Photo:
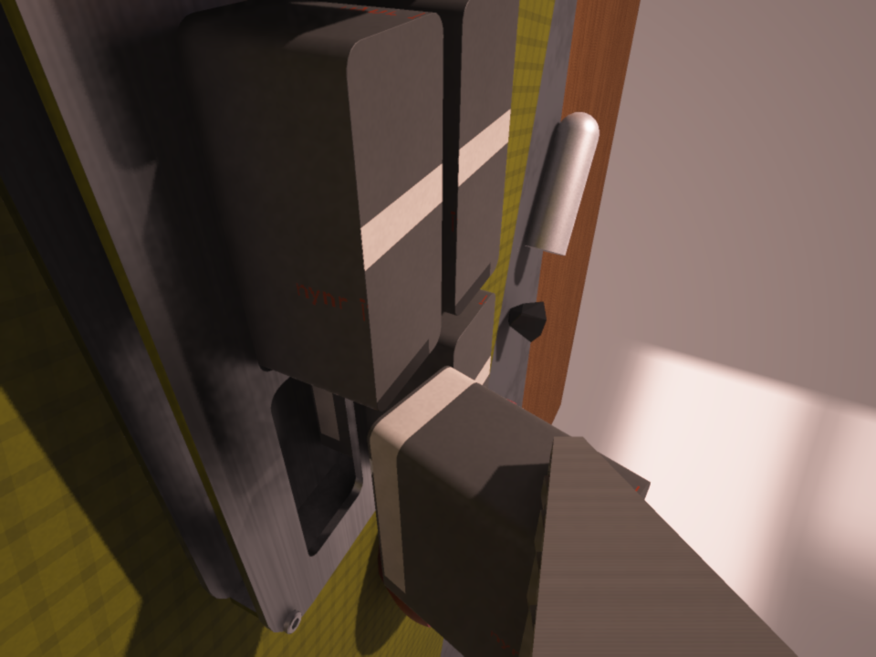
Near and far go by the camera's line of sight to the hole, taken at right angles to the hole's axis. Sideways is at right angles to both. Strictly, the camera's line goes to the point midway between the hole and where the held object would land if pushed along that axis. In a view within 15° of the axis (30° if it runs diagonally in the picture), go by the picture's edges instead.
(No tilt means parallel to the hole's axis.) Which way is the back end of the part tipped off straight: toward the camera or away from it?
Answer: The back end is tipped toward the camera.
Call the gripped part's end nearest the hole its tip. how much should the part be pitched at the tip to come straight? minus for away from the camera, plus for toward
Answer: +8°
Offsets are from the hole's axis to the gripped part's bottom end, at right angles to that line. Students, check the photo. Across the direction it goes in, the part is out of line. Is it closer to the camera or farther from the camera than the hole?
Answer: Closer
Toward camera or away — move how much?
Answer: 1.5 mm away from the camera.
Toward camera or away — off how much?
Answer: 1.5 mm toward the camera.
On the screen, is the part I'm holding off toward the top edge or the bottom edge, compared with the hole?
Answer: top
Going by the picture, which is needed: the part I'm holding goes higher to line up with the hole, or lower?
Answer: lower
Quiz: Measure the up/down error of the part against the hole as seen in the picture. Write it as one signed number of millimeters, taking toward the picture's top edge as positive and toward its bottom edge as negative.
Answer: +1.1 mm
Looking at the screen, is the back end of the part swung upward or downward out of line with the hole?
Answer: downward
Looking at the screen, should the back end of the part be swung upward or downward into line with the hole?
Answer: upward
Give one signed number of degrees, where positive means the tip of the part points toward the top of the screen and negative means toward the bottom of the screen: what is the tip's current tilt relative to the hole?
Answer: 12
